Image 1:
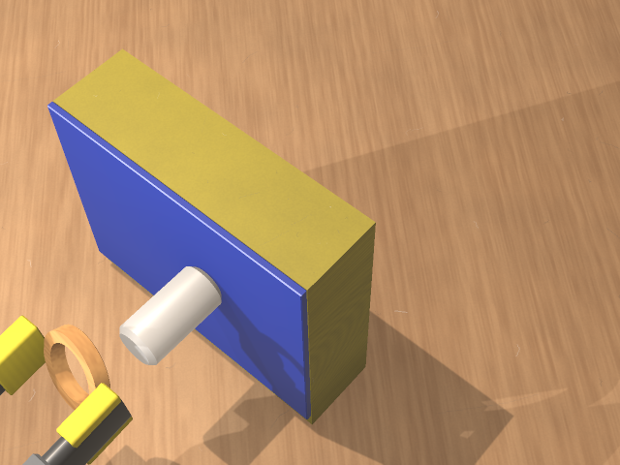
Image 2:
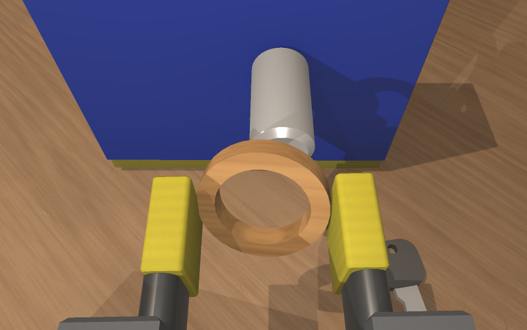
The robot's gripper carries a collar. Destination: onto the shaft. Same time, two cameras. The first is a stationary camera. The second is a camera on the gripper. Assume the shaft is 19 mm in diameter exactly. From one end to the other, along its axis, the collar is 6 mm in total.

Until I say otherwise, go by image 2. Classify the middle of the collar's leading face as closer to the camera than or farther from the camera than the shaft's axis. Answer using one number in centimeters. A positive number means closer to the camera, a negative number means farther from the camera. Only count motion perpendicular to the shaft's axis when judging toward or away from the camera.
+0.72

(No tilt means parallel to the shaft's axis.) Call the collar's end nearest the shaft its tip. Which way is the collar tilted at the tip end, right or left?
Right

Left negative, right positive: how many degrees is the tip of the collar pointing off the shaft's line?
6°

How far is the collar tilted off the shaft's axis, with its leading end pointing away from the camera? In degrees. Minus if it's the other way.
+21

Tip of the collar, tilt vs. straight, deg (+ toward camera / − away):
-21°
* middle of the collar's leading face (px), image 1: (83, 366)
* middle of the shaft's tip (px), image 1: (134, 349)
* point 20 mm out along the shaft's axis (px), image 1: (92, 388)
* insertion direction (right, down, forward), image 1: [0.66, -0.63, 0.41]
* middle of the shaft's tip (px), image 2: (282, 154)
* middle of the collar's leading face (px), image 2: (264, 194)
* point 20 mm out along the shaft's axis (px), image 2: (283, 216)
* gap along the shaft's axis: 1.76 cm
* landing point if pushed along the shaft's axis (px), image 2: (265, 138)
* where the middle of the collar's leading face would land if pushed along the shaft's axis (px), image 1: (121, 332)
